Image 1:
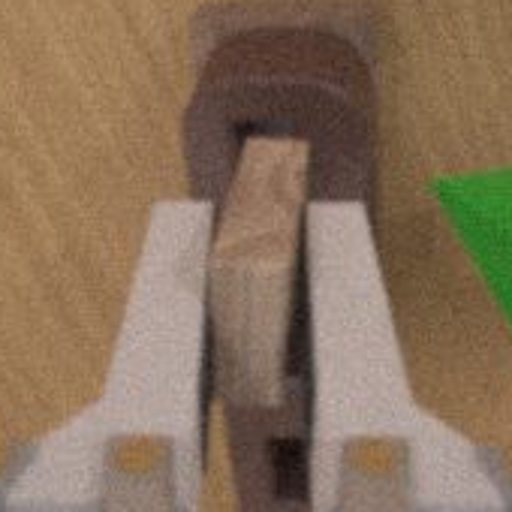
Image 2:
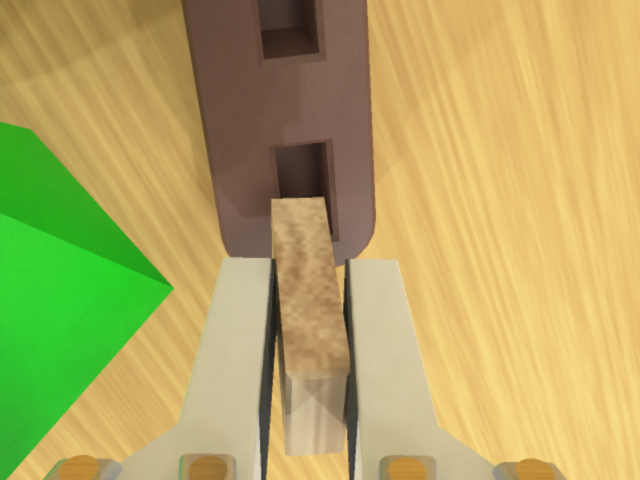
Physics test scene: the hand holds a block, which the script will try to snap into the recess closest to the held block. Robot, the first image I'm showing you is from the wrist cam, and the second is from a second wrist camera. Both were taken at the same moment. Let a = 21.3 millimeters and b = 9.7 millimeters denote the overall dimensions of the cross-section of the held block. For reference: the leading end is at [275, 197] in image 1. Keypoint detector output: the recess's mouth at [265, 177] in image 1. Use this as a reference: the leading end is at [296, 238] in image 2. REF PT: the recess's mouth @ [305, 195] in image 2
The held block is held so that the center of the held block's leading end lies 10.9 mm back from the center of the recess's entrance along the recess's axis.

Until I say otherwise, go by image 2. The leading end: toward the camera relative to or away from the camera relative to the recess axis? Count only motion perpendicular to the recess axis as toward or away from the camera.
away

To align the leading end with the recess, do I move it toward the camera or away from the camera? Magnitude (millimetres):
toward, 3 mm

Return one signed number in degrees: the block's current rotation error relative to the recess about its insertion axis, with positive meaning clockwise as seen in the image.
5.2

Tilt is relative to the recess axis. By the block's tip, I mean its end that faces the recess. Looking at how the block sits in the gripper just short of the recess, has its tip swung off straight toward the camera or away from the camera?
Its tip has swung 9.3° toward the camera.

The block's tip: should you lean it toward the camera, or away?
away

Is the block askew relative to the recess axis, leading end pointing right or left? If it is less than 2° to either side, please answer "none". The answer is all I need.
right

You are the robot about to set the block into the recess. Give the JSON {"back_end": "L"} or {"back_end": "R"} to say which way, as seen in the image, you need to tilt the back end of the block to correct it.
{"back_end": "R"}
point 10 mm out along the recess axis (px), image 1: [258, 209]
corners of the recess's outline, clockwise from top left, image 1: [231, 124], [290, 124], [298, 227], [243, 226]
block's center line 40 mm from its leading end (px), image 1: [249, 328]
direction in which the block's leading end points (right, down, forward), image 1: [0.09, -0.40, 0.91]
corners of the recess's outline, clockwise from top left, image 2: [274, 150], [326, 144], [334, 237], [285, 243]
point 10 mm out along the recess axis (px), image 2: [311, 219]
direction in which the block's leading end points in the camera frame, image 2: [-0.10, -0.66, 0.74]
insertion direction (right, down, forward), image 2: [-0.13, -0.52, 0.84]
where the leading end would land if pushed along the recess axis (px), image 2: [291, 210]
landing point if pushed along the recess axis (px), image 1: [283, 162]

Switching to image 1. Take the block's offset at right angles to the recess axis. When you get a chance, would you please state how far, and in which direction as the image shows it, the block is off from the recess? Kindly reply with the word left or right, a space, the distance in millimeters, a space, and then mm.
right 2 mm

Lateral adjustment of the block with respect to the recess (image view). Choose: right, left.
Left
